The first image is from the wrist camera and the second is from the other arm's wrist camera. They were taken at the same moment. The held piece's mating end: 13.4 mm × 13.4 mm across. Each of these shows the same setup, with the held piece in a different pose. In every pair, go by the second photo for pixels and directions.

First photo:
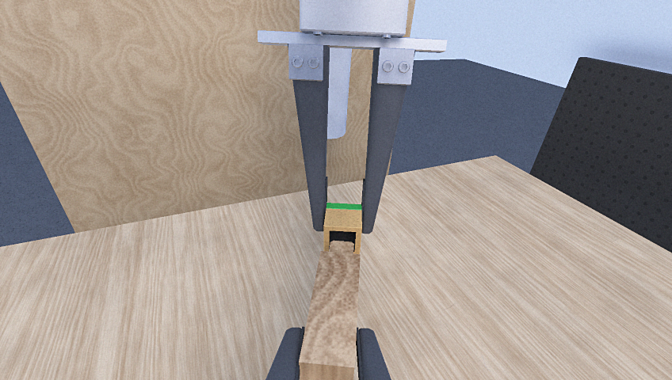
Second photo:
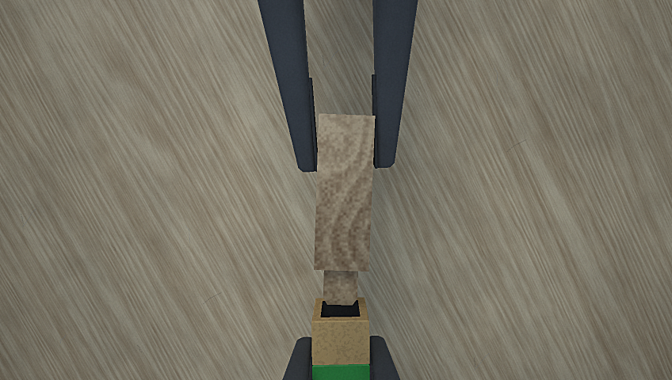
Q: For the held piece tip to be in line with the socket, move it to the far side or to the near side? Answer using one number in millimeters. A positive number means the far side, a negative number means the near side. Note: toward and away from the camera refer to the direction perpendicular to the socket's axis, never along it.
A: -3

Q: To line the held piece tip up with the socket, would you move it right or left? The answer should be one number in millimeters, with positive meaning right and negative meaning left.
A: 0

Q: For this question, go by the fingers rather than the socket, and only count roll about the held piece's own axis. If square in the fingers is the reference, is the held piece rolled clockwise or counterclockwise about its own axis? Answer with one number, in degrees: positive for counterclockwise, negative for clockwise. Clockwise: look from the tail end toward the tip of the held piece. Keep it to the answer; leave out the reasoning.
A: 0

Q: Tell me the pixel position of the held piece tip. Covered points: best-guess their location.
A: (339, 299)

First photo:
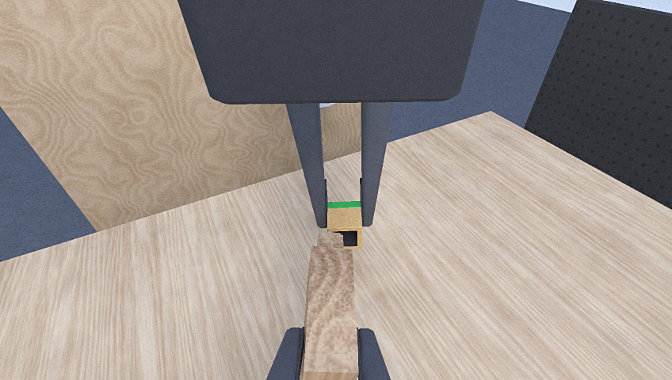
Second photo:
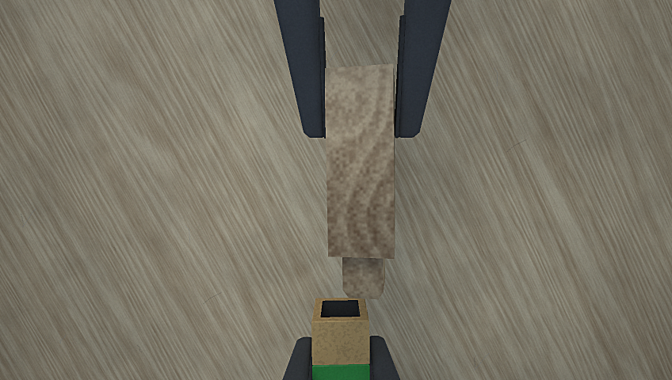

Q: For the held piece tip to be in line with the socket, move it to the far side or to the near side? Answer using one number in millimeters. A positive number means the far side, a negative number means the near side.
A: 17

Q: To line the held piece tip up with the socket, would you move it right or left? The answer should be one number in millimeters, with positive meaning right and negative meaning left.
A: -9

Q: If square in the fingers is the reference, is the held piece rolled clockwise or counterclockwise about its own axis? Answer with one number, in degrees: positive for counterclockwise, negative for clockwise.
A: -7

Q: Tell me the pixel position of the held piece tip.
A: (365, 292)

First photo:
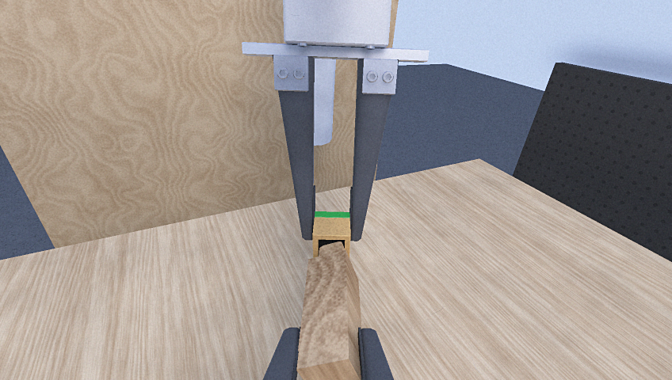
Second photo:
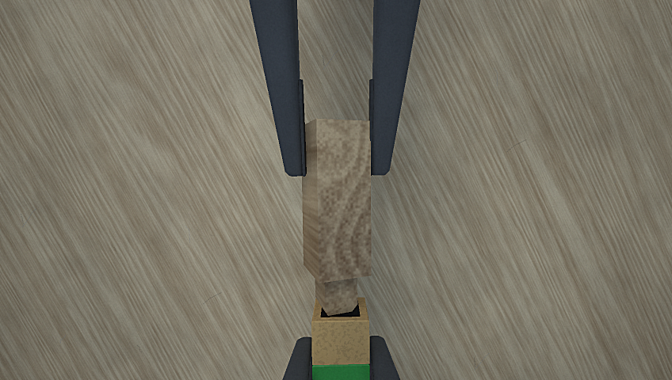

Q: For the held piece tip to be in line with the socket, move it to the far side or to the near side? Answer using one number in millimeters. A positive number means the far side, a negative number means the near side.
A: 0

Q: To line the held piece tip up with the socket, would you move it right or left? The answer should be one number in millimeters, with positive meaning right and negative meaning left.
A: 2

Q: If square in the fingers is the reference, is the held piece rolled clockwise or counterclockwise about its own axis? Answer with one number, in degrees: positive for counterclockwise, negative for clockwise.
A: 20

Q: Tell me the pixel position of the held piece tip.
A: (335, 308)

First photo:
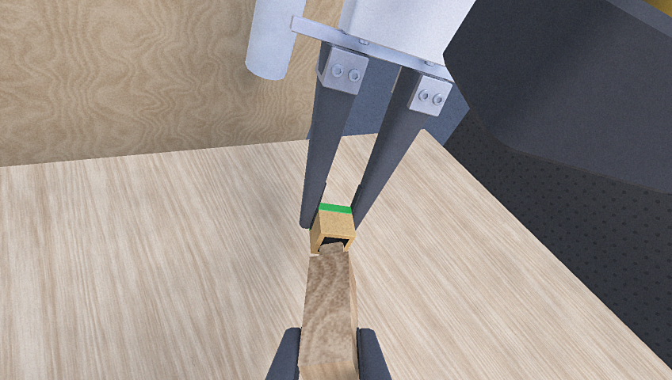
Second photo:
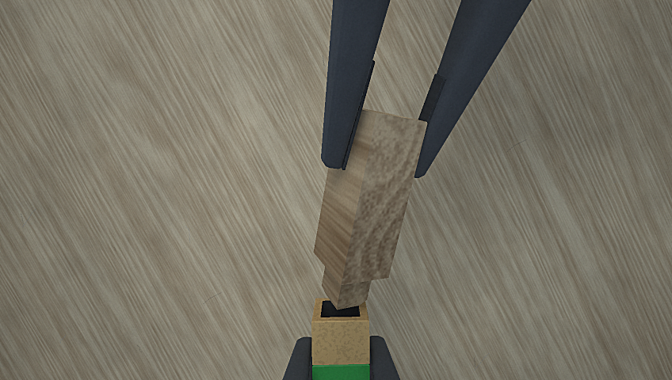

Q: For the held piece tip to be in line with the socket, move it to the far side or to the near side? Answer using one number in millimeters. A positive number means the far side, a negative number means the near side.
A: 2

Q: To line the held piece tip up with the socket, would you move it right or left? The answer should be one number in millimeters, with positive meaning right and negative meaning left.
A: -1

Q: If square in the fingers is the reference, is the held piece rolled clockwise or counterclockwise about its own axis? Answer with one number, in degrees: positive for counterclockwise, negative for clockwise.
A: 13

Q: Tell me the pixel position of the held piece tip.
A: (342, 299)

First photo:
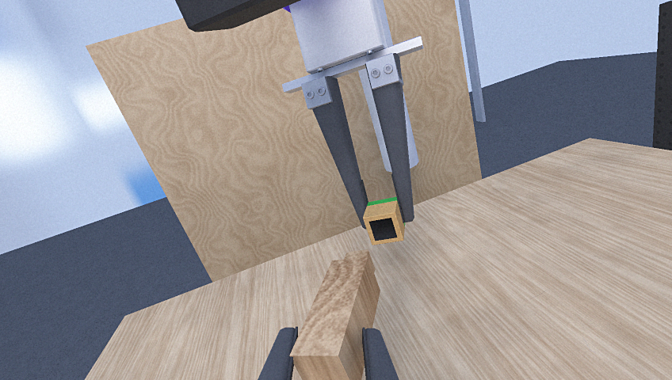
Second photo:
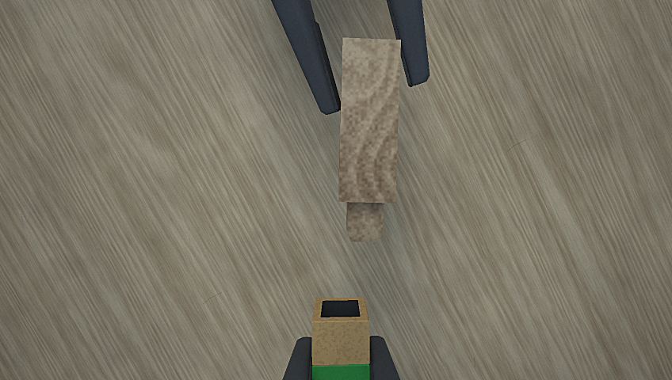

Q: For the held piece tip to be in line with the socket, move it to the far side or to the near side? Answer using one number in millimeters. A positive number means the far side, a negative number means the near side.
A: 0

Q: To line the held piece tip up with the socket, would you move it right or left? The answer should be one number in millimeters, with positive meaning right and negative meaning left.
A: -9

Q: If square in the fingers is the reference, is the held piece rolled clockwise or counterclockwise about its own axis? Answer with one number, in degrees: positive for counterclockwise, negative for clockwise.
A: 21

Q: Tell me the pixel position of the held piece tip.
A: (363, 239)
